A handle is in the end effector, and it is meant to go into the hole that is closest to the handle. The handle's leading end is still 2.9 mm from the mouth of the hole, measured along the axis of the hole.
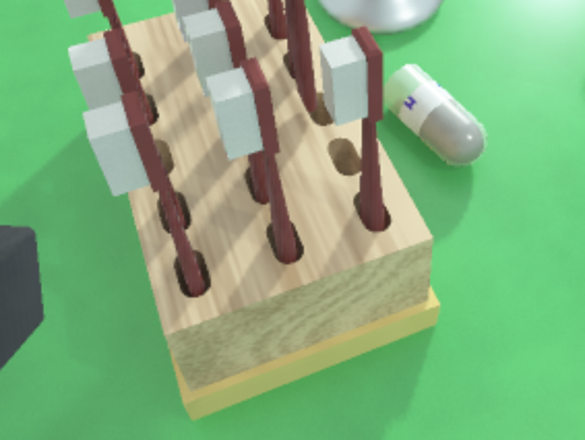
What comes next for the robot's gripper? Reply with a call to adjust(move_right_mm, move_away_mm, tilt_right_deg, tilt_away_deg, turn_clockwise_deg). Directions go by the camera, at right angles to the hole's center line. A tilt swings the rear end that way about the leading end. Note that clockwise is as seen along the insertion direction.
adjust(4.1, 0.6, 0, 0, 0)
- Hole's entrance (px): (320, 108)
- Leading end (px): (308, 105)
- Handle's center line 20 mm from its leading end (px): (303, 63)
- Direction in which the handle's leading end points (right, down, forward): [0.02, 0.66, 0.75]
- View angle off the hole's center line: 43.3°
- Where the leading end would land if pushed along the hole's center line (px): (308, 110)
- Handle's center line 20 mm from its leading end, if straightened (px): (303, 63)
